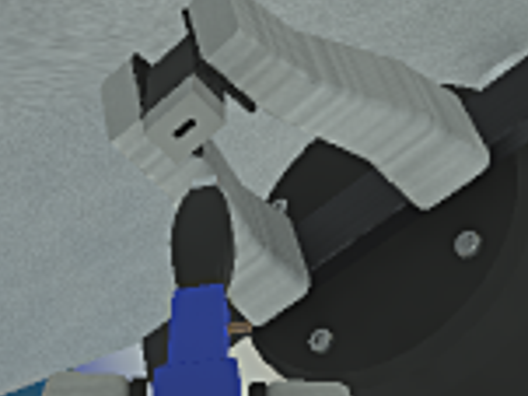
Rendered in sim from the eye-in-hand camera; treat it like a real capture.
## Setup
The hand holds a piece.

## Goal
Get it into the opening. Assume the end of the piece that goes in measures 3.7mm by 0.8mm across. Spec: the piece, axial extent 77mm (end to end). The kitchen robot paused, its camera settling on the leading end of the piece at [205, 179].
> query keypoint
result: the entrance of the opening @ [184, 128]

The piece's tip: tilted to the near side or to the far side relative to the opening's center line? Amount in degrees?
Far side, 4°

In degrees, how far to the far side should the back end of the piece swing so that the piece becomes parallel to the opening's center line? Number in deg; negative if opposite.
4
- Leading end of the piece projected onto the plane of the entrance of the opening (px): [204, 131]
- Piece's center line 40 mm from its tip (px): [199, 337]
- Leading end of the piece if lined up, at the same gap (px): [183, 176]
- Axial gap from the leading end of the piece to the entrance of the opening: 14.6 mm
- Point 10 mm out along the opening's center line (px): [183, 160]

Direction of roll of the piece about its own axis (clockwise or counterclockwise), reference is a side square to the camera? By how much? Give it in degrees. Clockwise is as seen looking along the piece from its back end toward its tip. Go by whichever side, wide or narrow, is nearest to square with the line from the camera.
Hard to tell from this view: somewhere between 11° clockwise and 29° counterclockwise. A closer look or another angle would help.

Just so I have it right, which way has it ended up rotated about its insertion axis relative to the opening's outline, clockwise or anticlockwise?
Clockwise
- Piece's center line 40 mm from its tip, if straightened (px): [208, 357]
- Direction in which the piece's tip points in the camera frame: [0.07, -0.57, 0.82]

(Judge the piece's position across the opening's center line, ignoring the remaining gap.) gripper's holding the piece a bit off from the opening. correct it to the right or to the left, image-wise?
to the left
